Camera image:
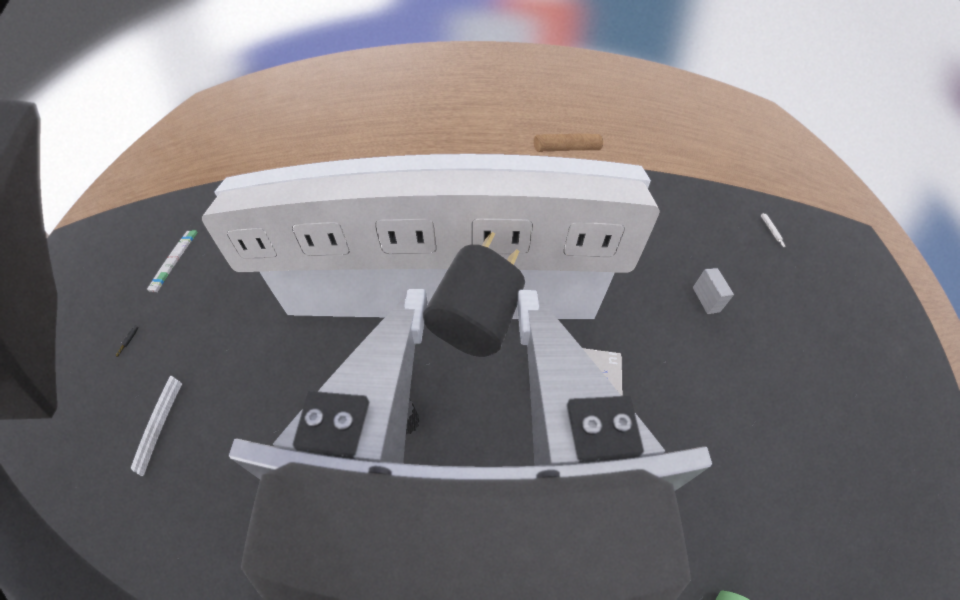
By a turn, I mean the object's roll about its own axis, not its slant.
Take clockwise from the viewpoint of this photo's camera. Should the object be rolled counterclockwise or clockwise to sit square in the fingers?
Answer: counterclockwise

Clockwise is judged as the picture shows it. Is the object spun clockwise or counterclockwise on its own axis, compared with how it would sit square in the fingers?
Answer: clockwise
